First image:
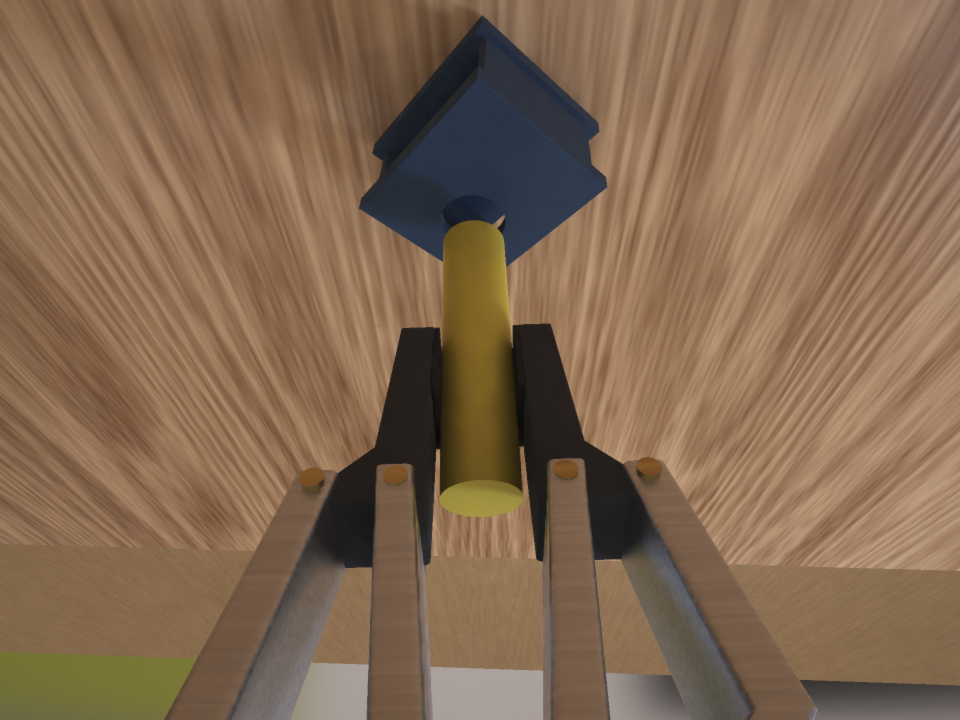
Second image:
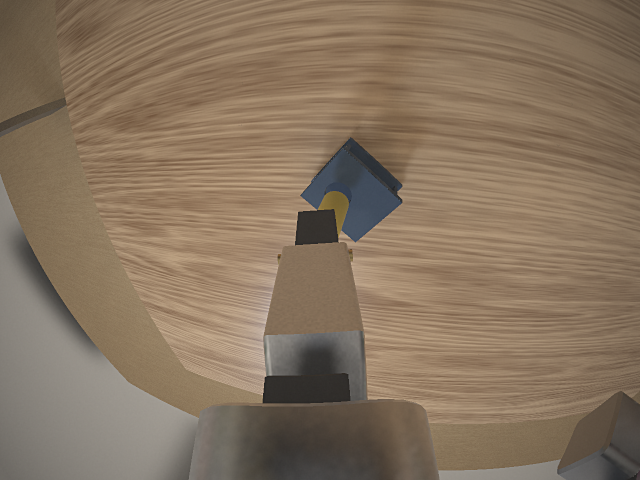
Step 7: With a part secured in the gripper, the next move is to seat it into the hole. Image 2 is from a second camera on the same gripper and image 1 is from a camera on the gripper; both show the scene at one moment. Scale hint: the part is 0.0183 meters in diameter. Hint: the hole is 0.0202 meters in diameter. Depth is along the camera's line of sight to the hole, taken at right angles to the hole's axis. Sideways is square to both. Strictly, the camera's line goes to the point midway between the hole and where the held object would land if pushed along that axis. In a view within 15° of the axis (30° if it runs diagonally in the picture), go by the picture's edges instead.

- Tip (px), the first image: (473, 244)
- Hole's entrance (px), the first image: (473, 221)
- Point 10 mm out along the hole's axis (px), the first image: (471, 243)
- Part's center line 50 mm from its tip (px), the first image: (477, 379)
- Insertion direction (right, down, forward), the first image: [0.04, -0.79, 0.61]
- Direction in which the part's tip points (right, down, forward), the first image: [-0.03, -0.79, 0.62]
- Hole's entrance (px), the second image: (337, 195)
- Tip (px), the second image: (335, 202)
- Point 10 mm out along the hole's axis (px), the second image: (335, 201)
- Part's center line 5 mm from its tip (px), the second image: (334, 206)
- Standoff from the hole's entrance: 11 mm
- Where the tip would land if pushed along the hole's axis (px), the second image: (338, 196)
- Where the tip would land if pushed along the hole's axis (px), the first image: (475, 220)
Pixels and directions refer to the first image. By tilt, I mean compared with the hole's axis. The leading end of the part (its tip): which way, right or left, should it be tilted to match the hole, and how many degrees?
Right, 4°
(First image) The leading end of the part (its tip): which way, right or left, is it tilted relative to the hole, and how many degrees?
Left, 4°
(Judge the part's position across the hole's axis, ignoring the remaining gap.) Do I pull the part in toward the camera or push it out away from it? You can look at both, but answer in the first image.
Push it out away from the camera, 1 mm.
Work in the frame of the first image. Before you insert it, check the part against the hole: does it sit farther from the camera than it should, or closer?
Closer
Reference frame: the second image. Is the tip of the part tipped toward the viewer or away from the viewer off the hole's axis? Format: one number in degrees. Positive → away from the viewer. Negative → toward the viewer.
-3
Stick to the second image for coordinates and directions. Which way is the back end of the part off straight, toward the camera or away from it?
Away from the camera, by 3°.
